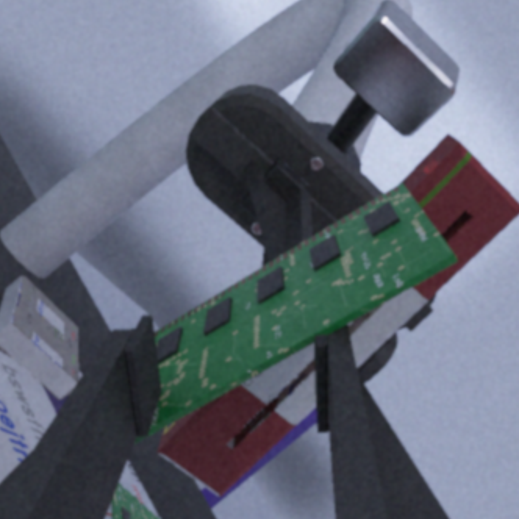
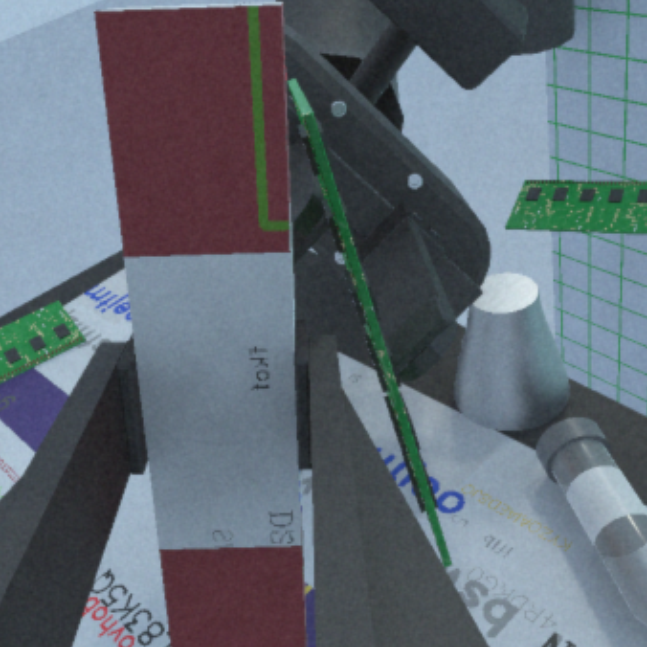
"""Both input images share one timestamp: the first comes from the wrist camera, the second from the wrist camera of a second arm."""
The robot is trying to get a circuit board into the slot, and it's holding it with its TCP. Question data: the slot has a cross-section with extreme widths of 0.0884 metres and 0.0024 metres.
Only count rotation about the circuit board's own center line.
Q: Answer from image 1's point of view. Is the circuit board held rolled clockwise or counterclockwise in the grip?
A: counterclockwise

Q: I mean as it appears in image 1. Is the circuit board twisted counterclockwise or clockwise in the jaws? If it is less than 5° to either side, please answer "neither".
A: counterclockwise

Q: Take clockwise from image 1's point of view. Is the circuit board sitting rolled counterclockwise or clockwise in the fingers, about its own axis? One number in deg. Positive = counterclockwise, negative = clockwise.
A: 30

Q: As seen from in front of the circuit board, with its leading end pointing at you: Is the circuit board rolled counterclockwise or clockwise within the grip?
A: clockwise
